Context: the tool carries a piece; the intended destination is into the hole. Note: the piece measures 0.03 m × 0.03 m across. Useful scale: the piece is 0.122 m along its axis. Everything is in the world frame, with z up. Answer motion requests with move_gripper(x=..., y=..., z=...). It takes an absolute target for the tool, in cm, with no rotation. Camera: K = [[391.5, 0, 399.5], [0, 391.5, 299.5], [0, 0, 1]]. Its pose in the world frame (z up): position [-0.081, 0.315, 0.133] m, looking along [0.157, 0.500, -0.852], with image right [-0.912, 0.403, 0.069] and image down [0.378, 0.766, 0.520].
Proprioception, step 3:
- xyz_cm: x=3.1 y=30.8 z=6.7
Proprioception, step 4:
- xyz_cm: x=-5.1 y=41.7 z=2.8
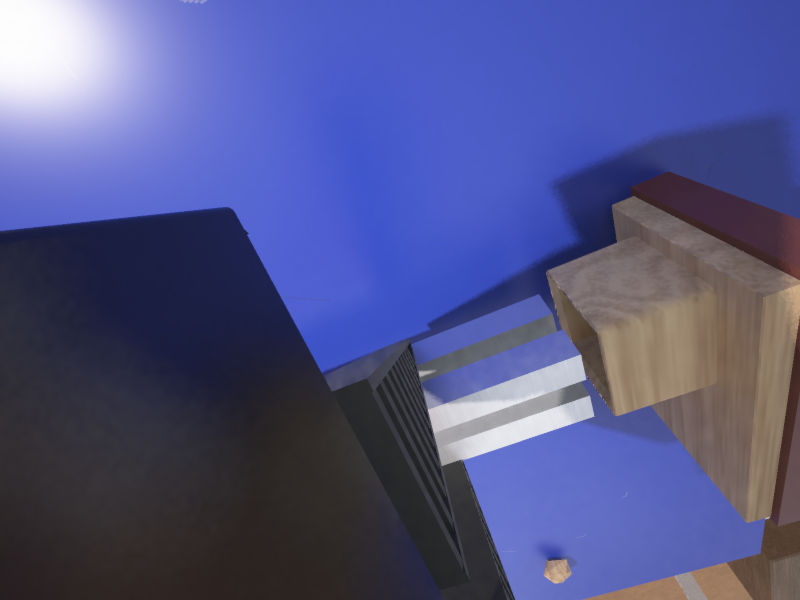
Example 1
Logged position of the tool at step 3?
x=3.1 y=30.8 z=6.7

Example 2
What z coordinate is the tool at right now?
2.8
